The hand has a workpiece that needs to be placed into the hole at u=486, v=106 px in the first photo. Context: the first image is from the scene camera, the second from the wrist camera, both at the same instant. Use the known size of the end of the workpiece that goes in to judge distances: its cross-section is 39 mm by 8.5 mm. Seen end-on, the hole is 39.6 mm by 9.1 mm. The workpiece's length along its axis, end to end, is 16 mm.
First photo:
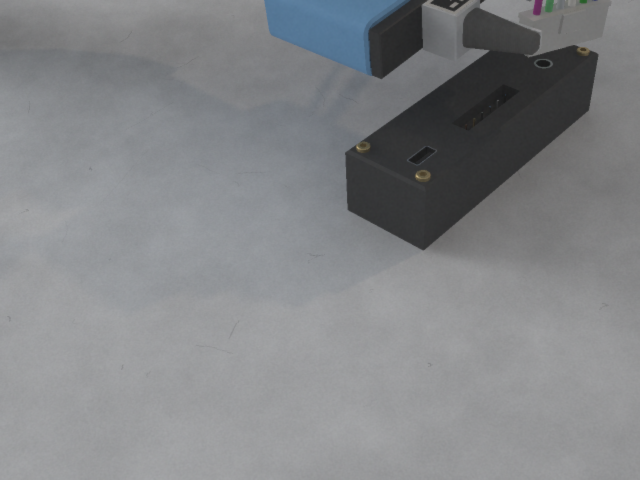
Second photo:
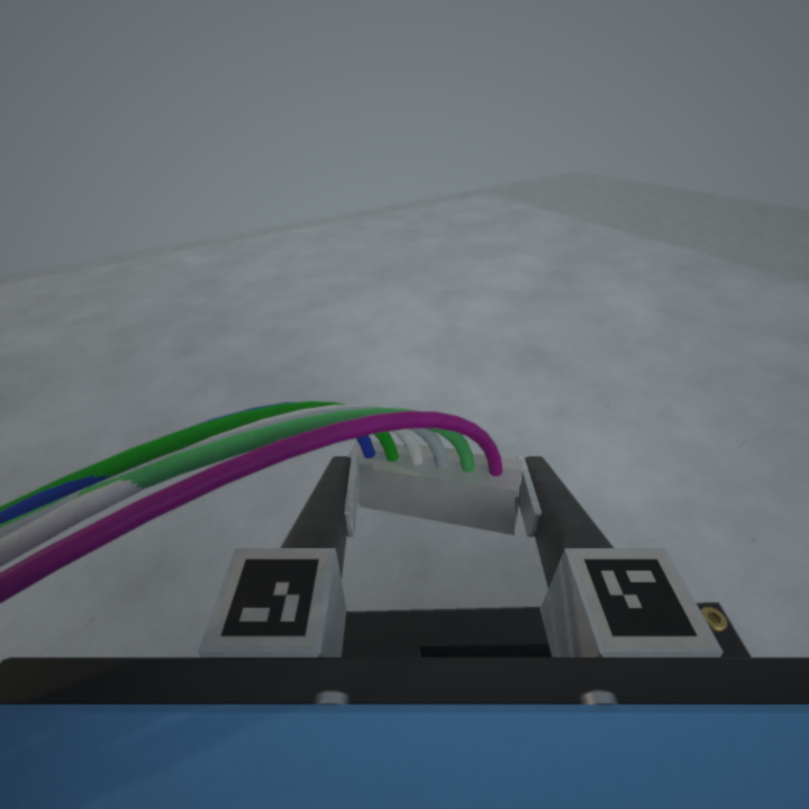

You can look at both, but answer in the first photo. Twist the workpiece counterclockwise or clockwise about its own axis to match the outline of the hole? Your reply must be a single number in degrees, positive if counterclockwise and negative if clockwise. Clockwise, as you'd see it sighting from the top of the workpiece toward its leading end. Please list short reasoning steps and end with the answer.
Across its leading end, its midline runs from (552, 39) to (565, 47)
Matched to the hole, that would run from (549, 40) to (567, 46)
So it's rolled about 18° clockwise
So: 18
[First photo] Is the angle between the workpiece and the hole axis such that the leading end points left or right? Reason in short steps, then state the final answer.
Leading end at (558, 43)
10 mm back along its center line: (563, 20)
If it were straight, that would be at (561, 21)
The difference has a component of 1.2 px right
At about 2.55 px/mm, that's 1.2 / 2.55 = 0.5 mm
Its top leans asin(0.5 / 10) = 3° that way, so its leading end points left
So: left
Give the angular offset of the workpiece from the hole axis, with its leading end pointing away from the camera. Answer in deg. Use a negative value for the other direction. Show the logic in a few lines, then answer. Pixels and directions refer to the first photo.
Leading end at (558, 43)
10 mm back along its center line: (563, 20)
If it were straight, that would be at (561, 21)
The difference has a component of 0.8 px away from the camera
At about 1.2 px/mm, that's 0.8 / 1.2 = 0.7 mm
Its top leans asin(0.7 / 10) = 4° that way, so its leading end points towards the camera
So: -4
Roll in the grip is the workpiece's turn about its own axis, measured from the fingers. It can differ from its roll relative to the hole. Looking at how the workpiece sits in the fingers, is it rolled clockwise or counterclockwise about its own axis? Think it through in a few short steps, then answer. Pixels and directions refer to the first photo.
Across its leading end, its midline runs from (552, 39) to (565, 47)
Square in the fingers, that would run from (549, 40) to (568, 46)
So it's rolled about 19° clockwise
So: clockwise
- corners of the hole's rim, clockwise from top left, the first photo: (451, 123), (503, 84), (520, 90), (468, 130)
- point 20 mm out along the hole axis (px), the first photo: (489, 67)
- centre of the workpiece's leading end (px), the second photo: (436, 507)
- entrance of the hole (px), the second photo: (498, 663)
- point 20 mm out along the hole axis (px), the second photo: (504, 626)
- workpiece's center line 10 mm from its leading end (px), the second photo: (432, 480)
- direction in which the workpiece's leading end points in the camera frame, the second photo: [0.15, 0.79, 0.60]
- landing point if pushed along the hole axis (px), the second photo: (438, 578)
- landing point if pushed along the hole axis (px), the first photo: (549, 111)
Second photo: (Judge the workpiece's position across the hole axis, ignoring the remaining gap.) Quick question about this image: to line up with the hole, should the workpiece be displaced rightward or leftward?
It should be displaced rightward.
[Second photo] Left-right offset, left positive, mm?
17.1 mm
